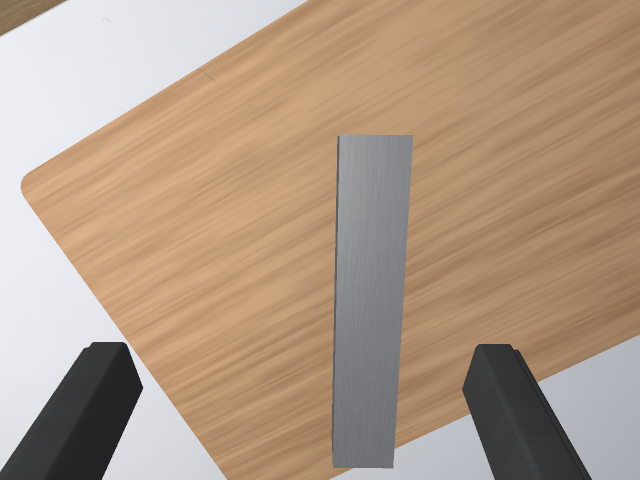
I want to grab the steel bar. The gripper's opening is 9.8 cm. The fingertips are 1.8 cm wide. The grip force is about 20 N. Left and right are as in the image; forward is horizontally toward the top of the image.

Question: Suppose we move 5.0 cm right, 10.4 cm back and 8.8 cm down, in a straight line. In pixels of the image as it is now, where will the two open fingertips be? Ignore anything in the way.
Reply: [312, 446] and [481, 447]

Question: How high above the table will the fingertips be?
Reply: 7.2 cm

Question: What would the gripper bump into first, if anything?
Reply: Nothing
